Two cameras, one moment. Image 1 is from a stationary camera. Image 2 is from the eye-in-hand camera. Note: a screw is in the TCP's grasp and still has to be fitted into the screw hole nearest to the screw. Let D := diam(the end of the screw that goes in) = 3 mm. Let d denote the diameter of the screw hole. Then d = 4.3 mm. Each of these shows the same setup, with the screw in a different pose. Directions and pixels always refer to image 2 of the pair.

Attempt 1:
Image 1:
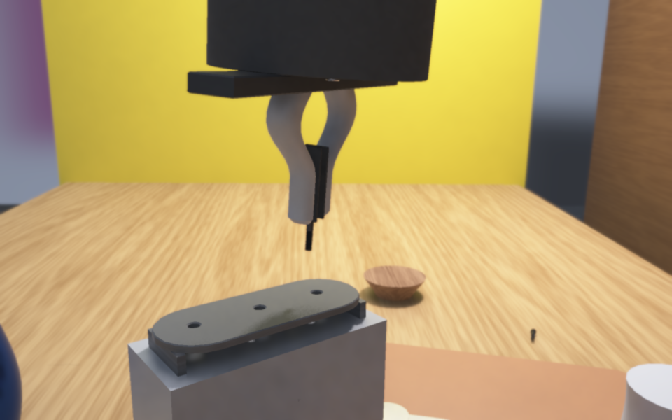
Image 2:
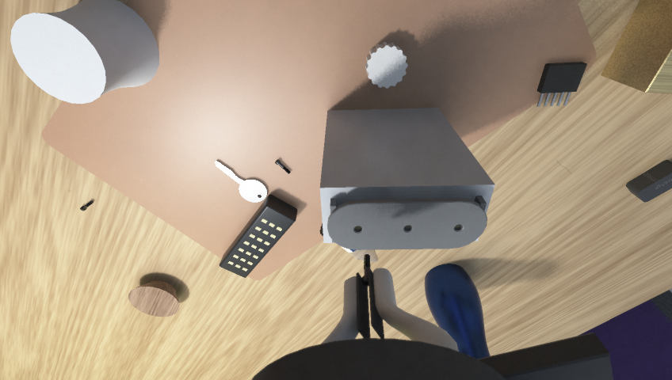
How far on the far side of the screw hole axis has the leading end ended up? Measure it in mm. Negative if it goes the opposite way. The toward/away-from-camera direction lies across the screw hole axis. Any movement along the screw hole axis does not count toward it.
1
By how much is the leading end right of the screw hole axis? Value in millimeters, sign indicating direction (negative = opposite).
3
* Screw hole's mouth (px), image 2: (358, 229)
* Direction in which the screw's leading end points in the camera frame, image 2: [0.08, -0.55, 0.83]
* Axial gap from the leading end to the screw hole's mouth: 18 mm

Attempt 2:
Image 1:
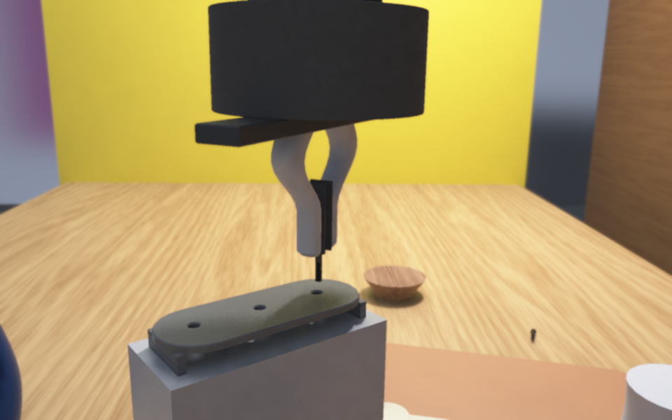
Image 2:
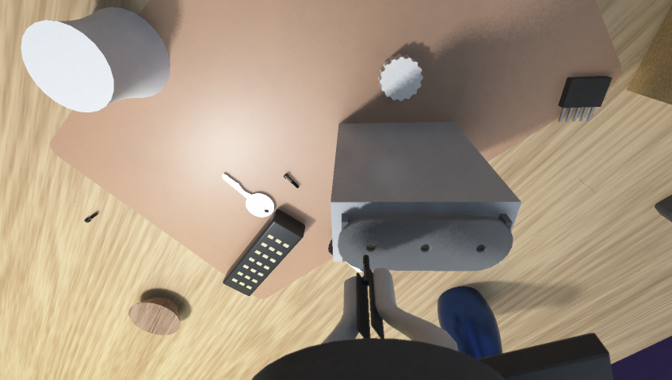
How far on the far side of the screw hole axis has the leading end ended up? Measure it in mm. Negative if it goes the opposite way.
2
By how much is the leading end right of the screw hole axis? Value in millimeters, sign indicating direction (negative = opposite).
-3
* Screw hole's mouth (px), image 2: (371, 248)
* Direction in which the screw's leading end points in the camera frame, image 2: [0.04, -0.52, 0.85]
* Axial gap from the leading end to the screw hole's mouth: 3 mm

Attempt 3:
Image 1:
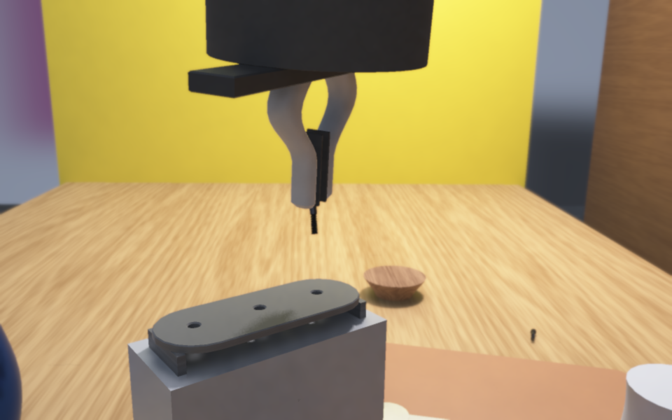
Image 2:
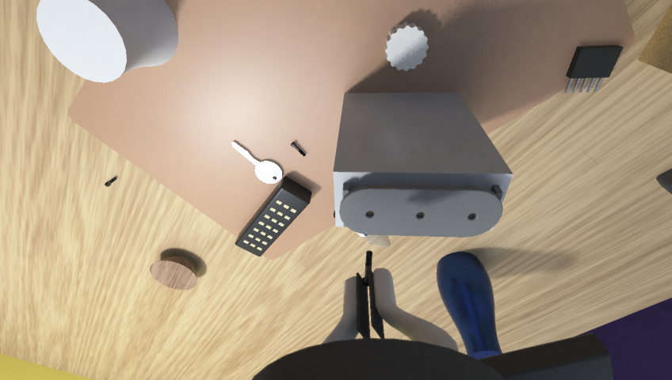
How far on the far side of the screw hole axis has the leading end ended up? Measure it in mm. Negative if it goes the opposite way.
2
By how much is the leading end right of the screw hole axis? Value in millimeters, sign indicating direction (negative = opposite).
-1
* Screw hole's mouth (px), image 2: (370, 214)
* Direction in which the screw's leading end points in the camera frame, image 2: [0.12, -0.75, 0.65]
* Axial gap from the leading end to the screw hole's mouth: 23 mm
